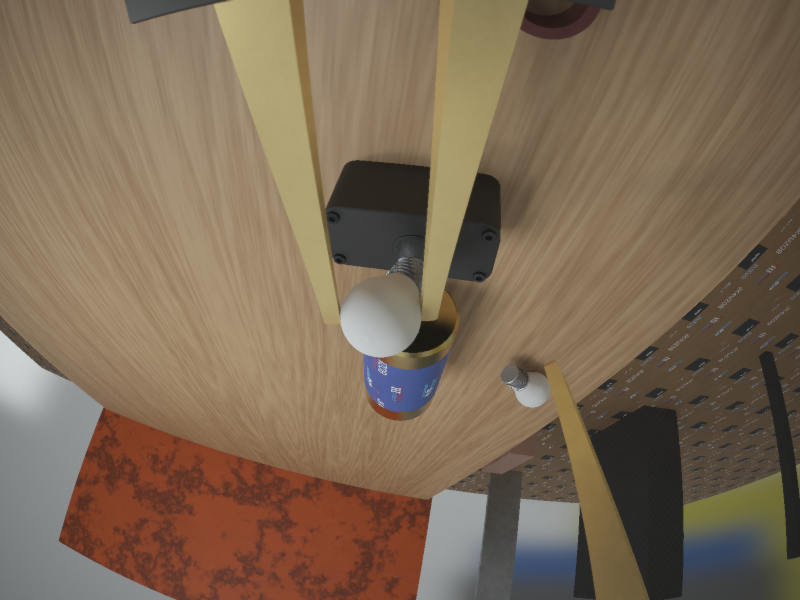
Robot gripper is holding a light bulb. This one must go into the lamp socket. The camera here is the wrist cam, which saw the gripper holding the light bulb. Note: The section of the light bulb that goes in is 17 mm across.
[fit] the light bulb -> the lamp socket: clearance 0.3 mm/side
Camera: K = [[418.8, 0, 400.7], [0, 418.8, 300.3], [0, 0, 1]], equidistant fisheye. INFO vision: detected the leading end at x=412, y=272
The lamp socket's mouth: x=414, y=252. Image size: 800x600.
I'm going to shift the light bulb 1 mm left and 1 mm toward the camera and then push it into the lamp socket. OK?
Not yet. Swing the light bulb's back end 14° right and 19° away from the camera, pivoting on its leading end. Then make that move, and slide it straight in.

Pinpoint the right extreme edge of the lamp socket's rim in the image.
x=433, y=256

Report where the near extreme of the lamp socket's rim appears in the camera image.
x=417, y=239

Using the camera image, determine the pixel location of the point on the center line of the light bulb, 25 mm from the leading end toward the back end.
x=391, y=301

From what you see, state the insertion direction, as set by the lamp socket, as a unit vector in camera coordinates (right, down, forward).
[0.16, -0.81, 0.57]

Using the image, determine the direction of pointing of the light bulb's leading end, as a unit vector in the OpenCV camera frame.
[0.35, -0.51, 0.78]

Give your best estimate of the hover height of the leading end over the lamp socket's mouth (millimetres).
10 mm
